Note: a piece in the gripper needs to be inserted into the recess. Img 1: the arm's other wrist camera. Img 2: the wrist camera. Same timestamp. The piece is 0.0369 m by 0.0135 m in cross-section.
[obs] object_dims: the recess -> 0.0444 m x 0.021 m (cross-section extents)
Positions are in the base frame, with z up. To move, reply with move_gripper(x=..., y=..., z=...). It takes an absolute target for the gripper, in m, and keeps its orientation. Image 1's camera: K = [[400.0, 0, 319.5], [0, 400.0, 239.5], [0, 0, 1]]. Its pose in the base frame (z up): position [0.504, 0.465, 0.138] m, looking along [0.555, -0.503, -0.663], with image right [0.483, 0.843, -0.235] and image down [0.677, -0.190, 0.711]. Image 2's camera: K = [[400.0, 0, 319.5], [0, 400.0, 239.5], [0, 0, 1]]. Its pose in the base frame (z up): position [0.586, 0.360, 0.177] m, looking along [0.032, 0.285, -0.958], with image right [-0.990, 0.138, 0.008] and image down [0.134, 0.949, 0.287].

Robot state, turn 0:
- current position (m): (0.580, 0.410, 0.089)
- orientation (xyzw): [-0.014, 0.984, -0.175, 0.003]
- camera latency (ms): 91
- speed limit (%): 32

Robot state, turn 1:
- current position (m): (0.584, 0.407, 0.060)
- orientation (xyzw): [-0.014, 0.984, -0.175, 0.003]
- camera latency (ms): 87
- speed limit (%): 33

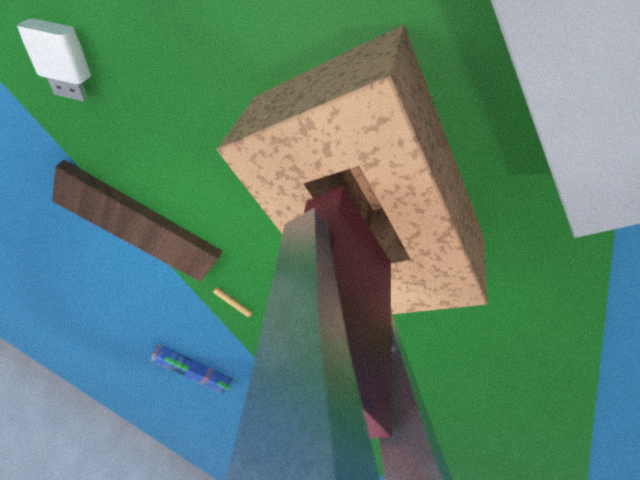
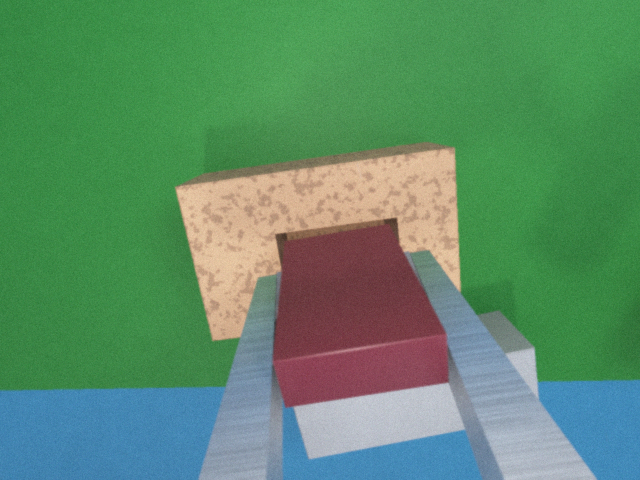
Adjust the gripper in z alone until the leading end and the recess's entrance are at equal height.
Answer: move_gripper(x=0.584, y=0.407, z=0.056)
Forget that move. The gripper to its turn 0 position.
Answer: move_gripper(x=0.580, y=0.410, z=0.089)
